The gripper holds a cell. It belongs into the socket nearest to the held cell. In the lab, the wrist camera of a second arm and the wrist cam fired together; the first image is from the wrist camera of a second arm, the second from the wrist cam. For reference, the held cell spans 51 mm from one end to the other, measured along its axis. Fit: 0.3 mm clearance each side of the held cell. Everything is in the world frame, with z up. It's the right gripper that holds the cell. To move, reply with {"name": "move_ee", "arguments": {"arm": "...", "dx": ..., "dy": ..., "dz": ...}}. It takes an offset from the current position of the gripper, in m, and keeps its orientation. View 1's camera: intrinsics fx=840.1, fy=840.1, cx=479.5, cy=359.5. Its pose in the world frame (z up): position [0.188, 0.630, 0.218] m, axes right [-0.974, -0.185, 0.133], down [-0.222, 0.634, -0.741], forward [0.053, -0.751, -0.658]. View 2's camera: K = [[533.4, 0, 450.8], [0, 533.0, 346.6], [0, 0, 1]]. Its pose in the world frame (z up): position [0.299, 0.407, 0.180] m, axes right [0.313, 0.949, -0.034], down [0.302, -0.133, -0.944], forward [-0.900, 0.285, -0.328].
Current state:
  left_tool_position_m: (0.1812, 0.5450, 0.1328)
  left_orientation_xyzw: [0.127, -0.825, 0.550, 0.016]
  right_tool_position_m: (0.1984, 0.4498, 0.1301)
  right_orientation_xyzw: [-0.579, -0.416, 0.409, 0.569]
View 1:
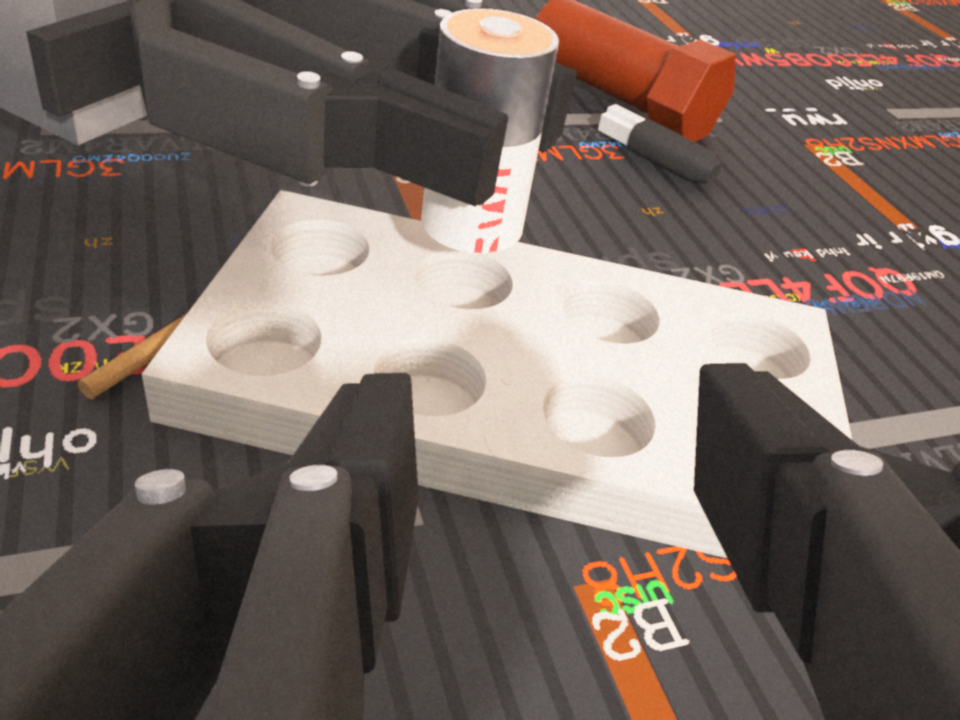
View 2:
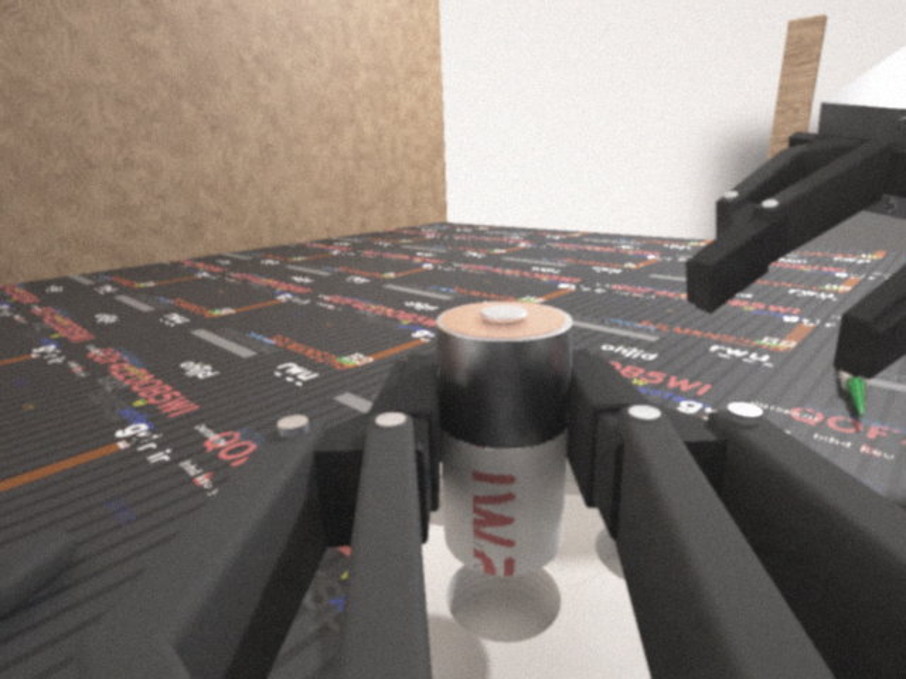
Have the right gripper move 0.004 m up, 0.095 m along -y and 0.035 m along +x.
{"name": "move_ee", "arguments": {"arm": "right", "dx": 0.0350, "dy": -0.0950, "dz": 0.0040}}

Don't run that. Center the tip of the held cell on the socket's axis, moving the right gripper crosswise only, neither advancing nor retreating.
{"name": "move_ee", "arguments": {"arm": "right", "dx": -0.0002, "dy": 0.0001, "dz": 0.0000}}
